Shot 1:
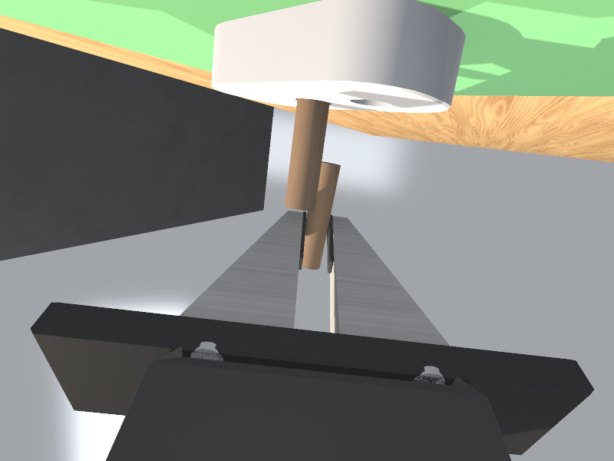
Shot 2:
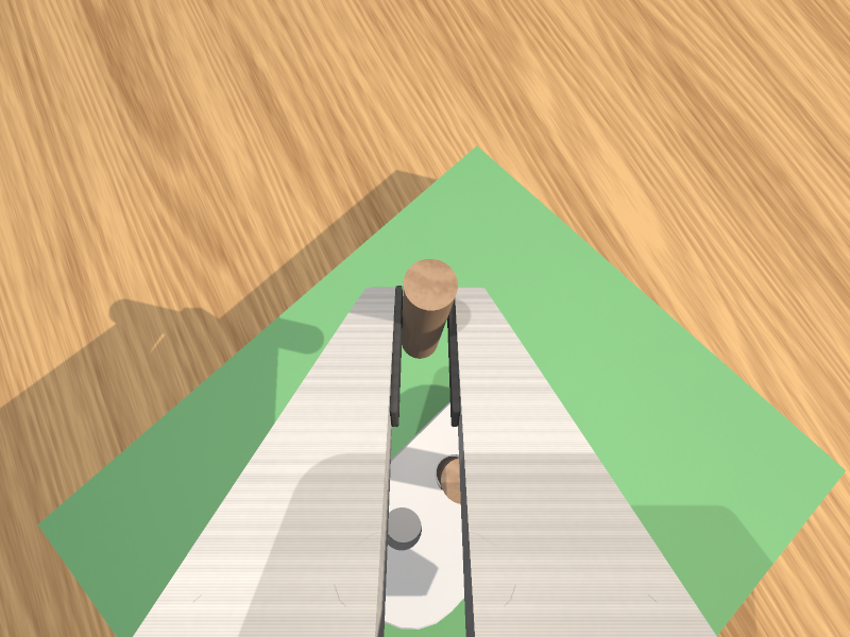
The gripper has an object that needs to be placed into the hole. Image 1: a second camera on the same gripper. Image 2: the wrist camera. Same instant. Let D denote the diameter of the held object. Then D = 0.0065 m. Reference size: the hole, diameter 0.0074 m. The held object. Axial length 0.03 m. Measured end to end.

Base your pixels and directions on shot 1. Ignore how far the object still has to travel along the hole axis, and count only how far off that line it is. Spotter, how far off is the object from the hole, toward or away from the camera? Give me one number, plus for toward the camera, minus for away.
-32.1 mm

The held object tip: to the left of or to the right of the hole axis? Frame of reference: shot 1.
Left

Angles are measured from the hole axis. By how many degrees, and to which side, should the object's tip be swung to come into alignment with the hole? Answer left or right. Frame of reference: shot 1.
3 degrees, left

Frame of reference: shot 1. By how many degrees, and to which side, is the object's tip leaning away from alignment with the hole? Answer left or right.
3 degrees, right
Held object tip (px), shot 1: (328, 163)
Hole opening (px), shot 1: (371, 103)
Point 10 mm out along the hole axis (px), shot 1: (361, 161)
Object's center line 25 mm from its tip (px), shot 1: (311, 250)
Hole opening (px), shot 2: (401, 528)
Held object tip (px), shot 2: (419, 340)
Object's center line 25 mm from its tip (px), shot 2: (428, 296)
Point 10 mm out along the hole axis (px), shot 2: (399, 537)
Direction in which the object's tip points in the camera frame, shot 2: [-0.05, 0.27, 0.96]
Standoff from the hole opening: 12.5 mm
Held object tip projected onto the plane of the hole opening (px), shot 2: (420, 354)
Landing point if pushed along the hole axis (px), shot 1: (335, 115)
